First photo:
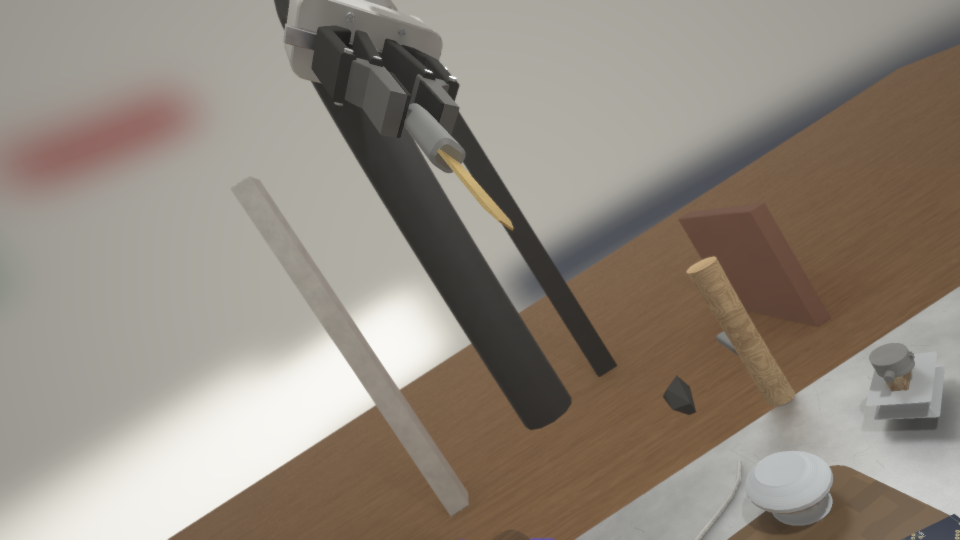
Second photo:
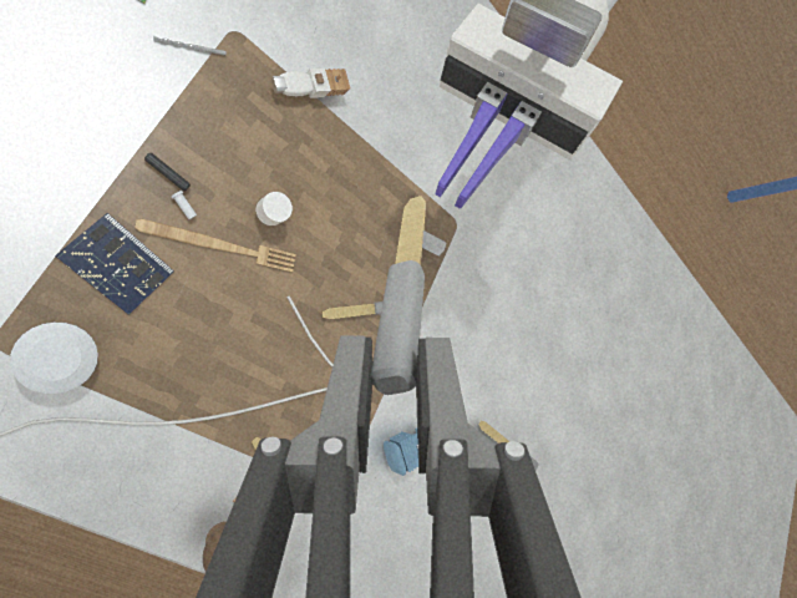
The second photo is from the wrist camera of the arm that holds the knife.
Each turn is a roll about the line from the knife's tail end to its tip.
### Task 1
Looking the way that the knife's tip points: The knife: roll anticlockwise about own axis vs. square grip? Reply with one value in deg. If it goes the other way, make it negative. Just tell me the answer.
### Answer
22
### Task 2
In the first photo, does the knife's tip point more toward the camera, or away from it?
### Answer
Toward
